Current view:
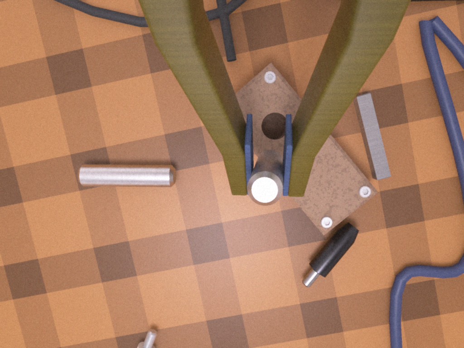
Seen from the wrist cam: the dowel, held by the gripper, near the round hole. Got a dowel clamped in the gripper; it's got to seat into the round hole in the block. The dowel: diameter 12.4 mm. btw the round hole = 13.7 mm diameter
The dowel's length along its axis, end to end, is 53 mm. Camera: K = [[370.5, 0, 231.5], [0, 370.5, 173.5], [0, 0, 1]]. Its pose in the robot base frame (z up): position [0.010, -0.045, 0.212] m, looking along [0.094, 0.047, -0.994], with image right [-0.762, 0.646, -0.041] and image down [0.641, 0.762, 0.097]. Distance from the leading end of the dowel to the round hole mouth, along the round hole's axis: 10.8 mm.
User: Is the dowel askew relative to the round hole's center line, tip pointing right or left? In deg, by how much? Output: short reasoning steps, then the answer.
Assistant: Tip at (270, 161)
50 mm back along its center line: (265, 187)
If it were straight, that would be at (278, 171)
The difference has a component of 13.5 px left
At about 2.87 px/mm, that's 13.5 / 2.87 = 4.7 mm
Its tail end leans asin(4.7 / 50) = 5° that way, so its tip points right
=> 5° right

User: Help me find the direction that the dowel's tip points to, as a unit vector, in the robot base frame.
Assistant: [-0.15, -0.03, -0.99]

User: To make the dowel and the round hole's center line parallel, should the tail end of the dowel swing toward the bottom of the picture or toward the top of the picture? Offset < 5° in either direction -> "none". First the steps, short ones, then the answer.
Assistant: Tip at (270, 161)
50 mm back along its center line: (265, 187)
If it were straight, that would be at (278, 171)
The difference has a component of 16.7 px toward the bottom of the picture
At about 2.84 px/mm, that's 16.7 / 2.84 = 5.9 mm
Its tail end leans asin(5.9 / 50) = 7° that way, so its tip points toward the top of the picture
=> Up

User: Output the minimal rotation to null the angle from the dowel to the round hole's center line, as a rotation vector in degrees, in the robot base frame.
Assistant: [2, -8, 0]

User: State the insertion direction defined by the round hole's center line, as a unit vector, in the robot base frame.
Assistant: [0.00, 0.00, -1.00]

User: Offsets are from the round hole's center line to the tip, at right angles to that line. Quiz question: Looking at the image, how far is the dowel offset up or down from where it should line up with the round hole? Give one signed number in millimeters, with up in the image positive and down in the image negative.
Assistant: -17.5 mm

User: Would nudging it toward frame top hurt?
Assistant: No

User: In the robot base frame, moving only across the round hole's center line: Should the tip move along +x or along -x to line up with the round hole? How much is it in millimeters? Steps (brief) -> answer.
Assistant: Move right ≈ 2.9 mm, along [-0.76, 0.65, 0.00]
Move toward the bottom of the picture ≈ -17.5 mm, along [0.65, 0.76, 0.00]
x: 2.9 × -0.76 + -17.5 × 0.65 = -13.6 mm
=> 13.6 mm -x

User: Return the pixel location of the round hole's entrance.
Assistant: (274, 126)

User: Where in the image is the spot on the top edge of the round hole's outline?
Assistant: (275, 112)

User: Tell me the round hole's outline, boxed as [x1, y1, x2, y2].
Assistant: [261, 112, 288, 139]

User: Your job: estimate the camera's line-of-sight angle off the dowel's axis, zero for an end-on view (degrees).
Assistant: 11

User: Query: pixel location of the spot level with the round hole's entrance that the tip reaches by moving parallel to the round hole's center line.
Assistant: (268, 160)

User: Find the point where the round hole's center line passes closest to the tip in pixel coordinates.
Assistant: (276, 125)
